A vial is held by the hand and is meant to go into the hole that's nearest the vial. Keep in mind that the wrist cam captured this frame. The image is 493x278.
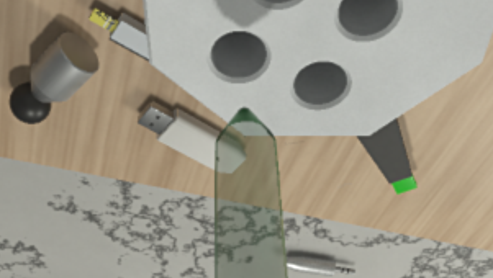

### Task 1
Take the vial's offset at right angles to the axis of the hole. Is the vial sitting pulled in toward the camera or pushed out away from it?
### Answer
Pulled in toward the camera, 1 mm.
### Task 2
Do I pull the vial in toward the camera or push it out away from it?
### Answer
Push it out away from the camera, 1 mm.
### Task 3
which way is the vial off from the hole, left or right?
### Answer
right
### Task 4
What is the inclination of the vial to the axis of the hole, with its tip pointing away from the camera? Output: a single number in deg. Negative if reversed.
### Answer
+5
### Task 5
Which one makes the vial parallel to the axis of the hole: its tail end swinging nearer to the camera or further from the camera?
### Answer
further
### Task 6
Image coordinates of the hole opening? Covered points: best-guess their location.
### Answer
(238, 57)
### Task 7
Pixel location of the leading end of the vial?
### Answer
(244, 113)
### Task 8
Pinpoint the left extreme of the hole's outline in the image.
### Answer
(210, 58)
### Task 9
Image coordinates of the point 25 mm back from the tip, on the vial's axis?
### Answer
(246, 164)
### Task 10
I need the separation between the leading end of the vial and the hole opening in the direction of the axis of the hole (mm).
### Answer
30
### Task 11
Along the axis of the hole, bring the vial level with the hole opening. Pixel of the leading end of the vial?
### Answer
(242, 54)
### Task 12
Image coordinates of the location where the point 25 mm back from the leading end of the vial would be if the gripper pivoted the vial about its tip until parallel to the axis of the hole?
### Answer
(246, 170)
